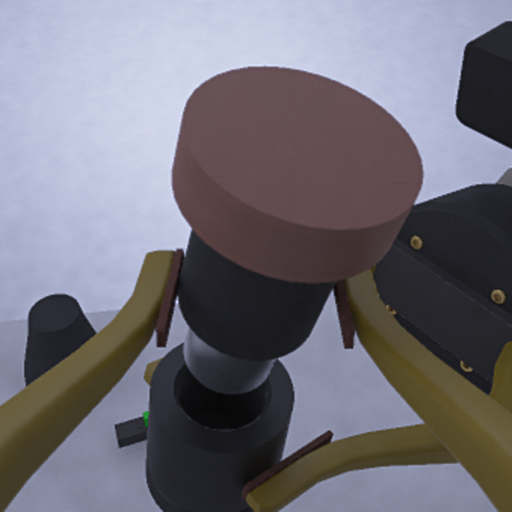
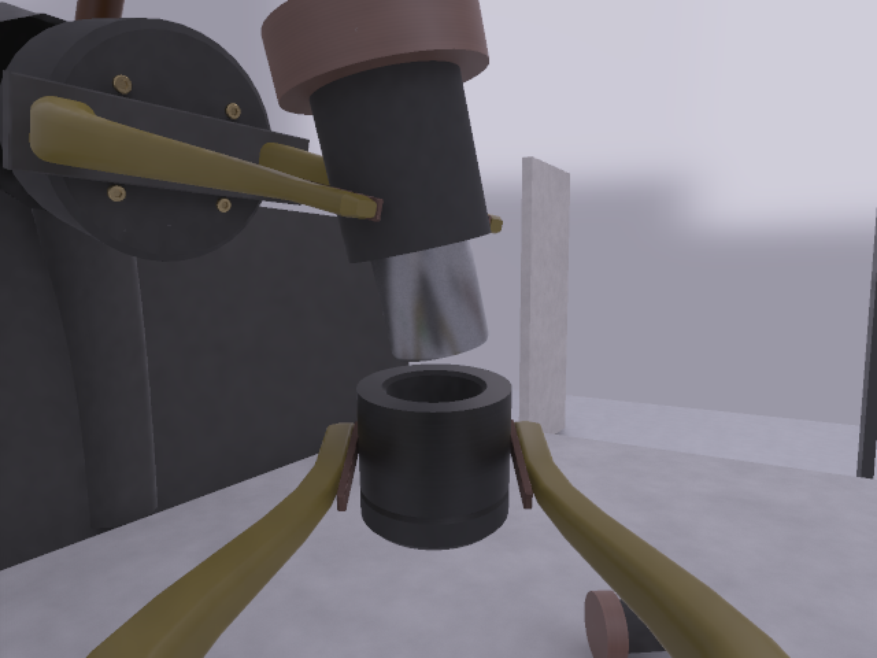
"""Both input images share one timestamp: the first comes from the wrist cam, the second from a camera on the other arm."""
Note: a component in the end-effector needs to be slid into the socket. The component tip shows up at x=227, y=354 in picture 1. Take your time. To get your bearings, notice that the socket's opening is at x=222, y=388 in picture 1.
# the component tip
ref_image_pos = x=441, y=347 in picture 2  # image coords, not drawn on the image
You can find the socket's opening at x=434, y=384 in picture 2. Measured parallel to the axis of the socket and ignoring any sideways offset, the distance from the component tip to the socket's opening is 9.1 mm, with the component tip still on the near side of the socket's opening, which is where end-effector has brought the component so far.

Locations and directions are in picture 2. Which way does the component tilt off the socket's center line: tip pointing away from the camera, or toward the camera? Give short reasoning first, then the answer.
If it were straight, the component would be seen about 76° from end-on
It's seen about 78° from end-on
Its tail end leans 78 - 76 = 2° away from the camera, so its tip points toward the camera
Final answer: Toward

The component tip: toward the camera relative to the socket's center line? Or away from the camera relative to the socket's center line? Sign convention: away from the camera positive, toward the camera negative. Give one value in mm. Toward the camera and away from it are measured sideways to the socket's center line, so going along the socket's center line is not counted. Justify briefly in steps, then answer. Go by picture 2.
Picture 2: tip at x=441, y=347, socket at x=434, y=384
Picture 1: tip at x=227, y=354, socket at x=222, y=388
Let g be the gap along the axis, d the offset away from picture 2's camera, and s the offset to the right in picture 2
s ≈ 1.6 mm
In picture 2 it looks 8.1 mm out along the axis: 0.95 g + 0.31 d = 8.1
In picture 1 it looks 7.7 mm out along the axis: 0.65 g - 0.53 d + 0.55 s = 7.7
Solving: g = 9.1 mm, d = -1.7 mm
Final answer: -1.7

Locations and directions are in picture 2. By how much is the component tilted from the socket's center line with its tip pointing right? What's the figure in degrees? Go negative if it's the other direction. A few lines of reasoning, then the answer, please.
Tip at x=441, y=347
50 mm back along its center line: x=390, y=108
If it were straight, that would be at x=441, y=101
The difference has a component of 51.3 px left
At about 5.04 px/mm, that's 51.3 / 5.04 = 10.2 mm
Its tail end leans asin(10.2 / 50) = 12° that way, so its tip points right
Final answer: +12
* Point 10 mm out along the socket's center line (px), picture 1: x=227, y=358
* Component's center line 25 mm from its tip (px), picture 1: x=251, y=288
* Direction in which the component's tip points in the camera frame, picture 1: [-0.23, 0.74, 0.63]
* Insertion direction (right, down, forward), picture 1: [-0.13, 0.86, 0.50]
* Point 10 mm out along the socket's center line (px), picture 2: x=434, y=341
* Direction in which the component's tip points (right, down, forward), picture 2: [0.20, 0.96, 0.20]
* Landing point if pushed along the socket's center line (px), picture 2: x=441, y=387
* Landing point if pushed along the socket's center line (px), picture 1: x=224, y=380

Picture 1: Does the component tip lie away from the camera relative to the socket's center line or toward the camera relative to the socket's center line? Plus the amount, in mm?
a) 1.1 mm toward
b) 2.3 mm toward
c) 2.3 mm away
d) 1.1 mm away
c
